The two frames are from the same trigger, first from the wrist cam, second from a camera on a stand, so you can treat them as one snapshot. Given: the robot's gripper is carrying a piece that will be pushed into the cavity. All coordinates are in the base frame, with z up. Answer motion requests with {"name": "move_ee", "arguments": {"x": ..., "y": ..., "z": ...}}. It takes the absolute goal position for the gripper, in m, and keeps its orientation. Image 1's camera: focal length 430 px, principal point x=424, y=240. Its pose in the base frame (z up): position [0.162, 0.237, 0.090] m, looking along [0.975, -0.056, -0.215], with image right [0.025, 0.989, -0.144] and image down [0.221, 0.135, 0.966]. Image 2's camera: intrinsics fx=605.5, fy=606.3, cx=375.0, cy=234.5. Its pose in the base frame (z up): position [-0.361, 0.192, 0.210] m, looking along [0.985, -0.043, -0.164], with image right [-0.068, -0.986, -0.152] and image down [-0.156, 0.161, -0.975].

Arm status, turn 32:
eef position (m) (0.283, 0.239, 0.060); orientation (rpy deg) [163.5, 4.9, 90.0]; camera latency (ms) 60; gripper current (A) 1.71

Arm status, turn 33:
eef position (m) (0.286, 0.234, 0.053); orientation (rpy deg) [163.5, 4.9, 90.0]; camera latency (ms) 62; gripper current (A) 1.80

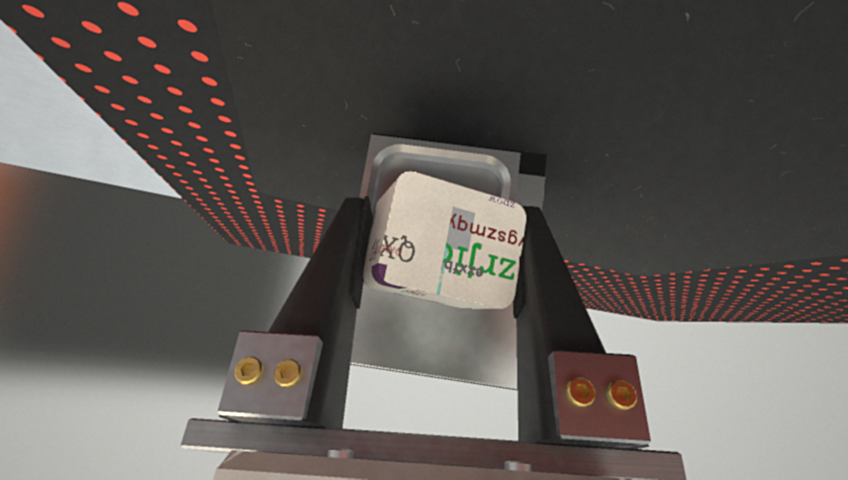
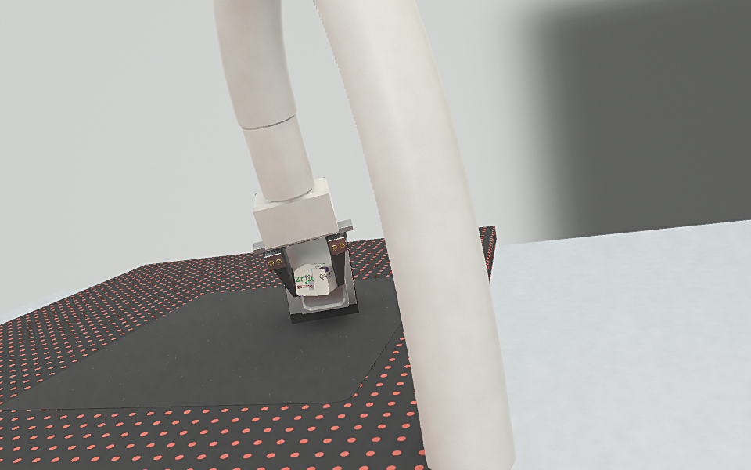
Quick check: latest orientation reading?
[163.5, 4.9, 90.0]
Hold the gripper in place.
{"name": "move_ee", "arguments": {"x": 0.286, "y": 0.234, "z": 0.053}}
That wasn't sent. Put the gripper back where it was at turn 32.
{"name": "move_ee", "arguments": {"x": 0.283, "y": 0.239, "z": 0.060}}
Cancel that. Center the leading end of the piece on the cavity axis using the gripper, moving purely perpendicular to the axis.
{"name": "move_ee", "arguments": {"x": 0.286, "y": 0.234, "z": 0.034}}
